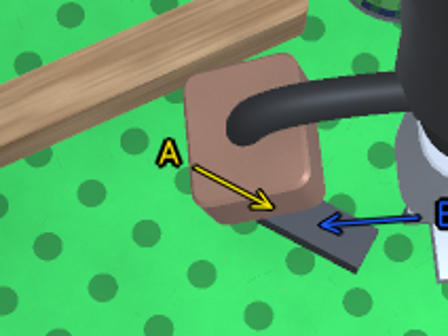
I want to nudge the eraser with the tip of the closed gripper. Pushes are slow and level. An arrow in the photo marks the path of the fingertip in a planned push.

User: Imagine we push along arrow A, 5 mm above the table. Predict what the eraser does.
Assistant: It slides along with almost no turn.
